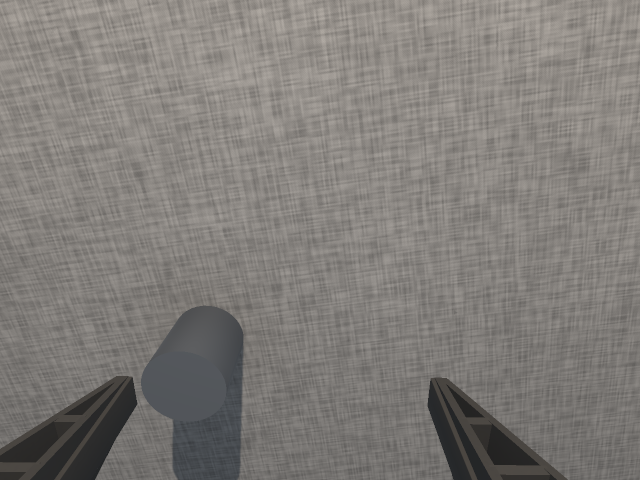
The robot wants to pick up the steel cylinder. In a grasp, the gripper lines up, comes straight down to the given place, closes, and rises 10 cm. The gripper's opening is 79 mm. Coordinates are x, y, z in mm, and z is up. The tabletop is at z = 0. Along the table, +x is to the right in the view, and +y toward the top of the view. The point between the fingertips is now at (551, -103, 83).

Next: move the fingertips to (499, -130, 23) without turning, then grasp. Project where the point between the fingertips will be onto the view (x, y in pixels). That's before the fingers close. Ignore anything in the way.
(177, 346)

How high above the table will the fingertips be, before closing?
23 mm

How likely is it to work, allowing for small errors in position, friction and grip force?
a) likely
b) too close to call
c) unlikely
a

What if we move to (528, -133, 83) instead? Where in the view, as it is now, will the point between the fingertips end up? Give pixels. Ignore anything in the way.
(204, 472)

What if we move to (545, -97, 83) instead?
(258, 370)

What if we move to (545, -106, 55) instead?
(271, 340)

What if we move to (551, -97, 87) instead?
(279, 382)

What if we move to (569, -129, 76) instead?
(344, 445)

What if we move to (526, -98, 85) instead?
(183, 379)
